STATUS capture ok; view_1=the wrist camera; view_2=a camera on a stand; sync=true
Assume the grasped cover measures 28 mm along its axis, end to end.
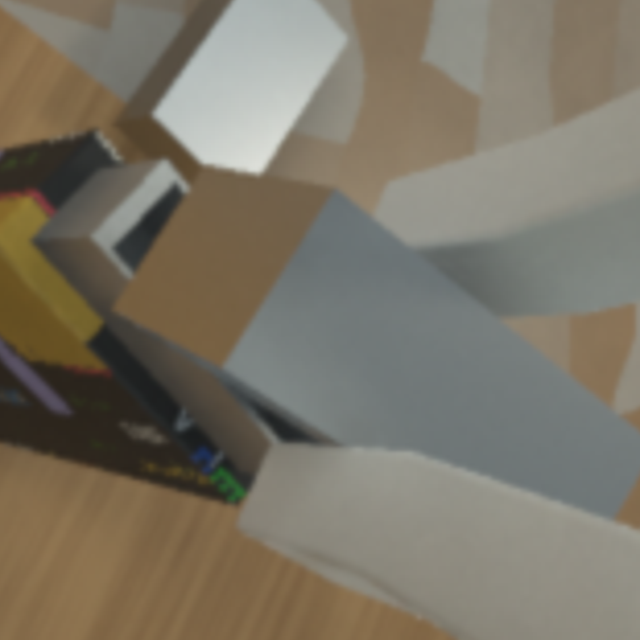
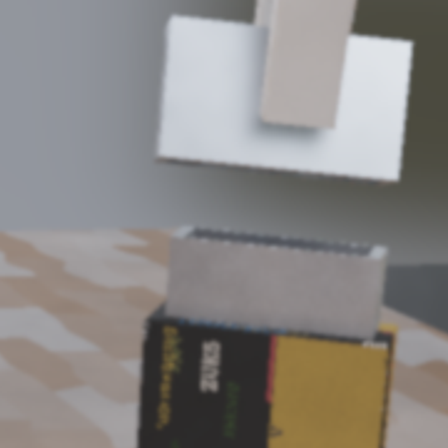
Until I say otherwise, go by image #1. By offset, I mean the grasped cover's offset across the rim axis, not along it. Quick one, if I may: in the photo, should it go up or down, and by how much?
Up, 1.6 mm

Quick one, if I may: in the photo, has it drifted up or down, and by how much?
Down, 1.6 mm

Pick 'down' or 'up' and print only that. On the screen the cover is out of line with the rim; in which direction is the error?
down

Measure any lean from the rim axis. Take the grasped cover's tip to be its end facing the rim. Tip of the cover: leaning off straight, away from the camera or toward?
Away

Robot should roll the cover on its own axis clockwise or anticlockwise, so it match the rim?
clockwise

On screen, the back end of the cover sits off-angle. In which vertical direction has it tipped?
Down

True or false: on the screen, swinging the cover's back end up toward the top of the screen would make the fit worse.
False

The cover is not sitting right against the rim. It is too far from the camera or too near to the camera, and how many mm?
Too far from the camera, by 1.7 mm.

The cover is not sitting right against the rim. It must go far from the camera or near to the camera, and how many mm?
Near to the camera, by 1.7 mm.

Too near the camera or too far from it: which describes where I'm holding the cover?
Too far from it.
